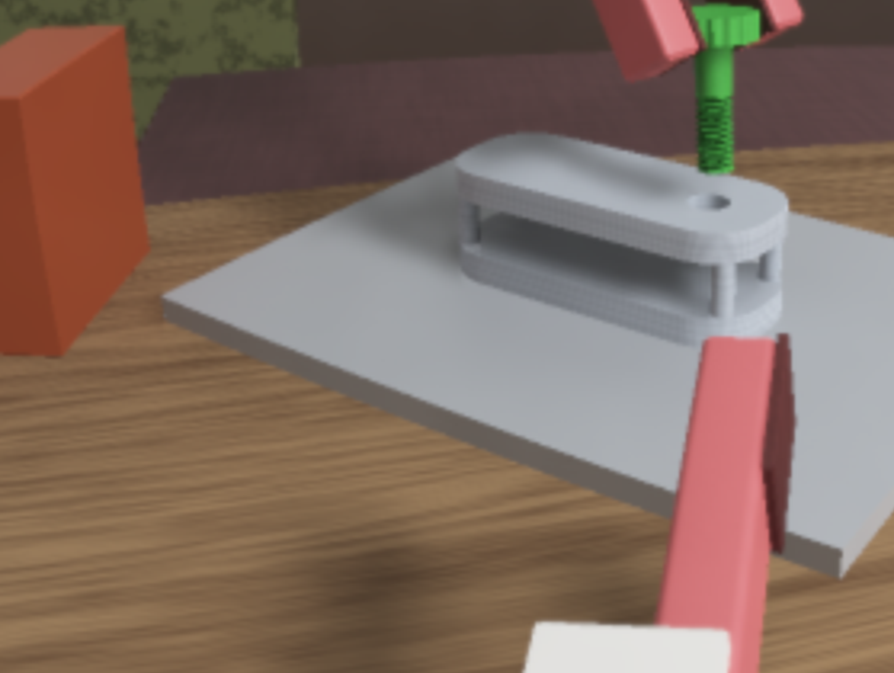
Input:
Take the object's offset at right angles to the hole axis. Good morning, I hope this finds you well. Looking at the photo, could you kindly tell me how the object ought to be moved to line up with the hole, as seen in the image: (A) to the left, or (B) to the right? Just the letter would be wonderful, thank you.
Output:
A

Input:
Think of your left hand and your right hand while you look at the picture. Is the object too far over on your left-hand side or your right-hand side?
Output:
It's too far over on the right-hand side.

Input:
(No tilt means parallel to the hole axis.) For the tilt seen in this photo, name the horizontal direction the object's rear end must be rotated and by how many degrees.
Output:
Right, 4°

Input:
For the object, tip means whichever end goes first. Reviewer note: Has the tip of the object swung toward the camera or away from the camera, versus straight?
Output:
The tip has swung 5° toward the camera.
